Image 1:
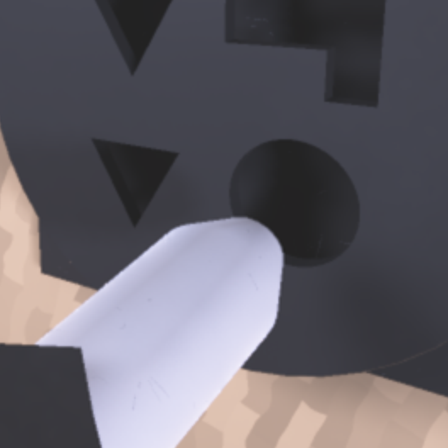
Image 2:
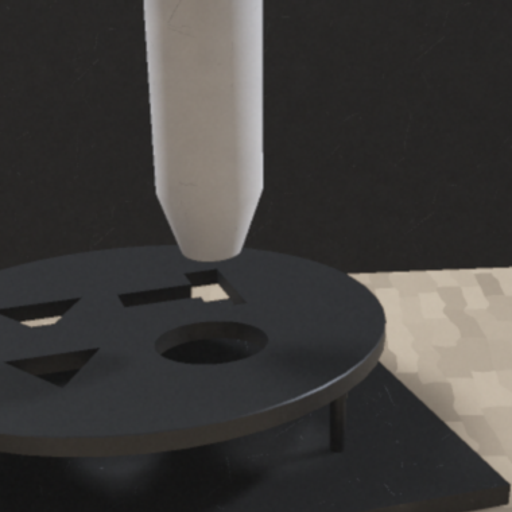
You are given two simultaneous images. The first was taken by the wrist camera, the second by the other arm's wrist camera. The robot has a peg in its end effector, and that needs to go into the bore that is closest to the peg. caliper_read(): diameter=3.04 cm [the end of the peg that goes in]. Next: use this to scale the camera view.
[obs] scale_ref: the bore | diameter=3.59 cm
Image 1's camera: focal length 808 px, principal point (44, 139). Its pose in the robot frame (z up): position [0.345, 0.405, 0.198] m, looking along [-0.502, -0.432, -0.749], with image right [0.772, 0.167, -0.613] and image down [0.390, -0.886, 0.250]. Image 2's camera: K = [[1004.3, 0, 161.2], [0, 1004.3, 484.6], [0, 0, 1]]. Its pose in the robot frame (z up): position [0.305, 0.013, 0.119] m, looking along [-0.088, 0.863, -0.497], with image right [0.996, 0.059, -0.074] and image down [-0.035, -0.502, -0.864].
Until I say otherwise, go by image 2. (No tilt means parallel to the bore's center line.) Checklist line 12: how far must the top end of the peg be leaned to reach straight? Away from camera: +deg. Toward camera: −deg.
5°
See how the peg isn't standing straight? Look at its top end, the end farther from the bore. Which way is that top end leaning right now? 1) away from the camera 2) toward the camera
2
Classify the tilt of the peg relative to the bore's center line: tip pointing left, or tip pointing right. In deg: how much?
Left, 1°
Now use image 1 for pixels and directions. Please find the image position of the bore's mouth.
(291, 204)
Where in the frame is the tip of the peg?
(247, 251)
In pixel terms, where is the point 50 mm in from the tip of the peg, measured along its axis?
(136, 362)
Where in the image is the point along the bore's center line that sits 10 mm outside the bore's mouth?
(276, 216)
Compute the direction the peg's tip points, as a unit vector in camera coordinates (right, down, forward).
[0.61, -0.33, 0.72]
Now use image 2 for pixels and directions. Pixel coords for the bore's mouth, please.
(211, 341)
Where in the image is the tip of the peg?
(211, 249)
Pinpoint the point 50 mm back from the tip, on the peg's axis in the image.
(205, 72)
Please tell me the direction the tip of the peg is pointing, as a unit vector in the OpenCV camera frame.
[0.06, 0.82, 0.57]
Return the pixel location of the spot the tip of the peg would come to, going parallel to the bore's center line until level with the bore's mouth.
(216, 343)
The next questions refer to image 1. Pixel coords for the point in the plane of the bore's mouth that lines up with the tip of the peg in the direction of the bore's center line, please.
(295, 211)
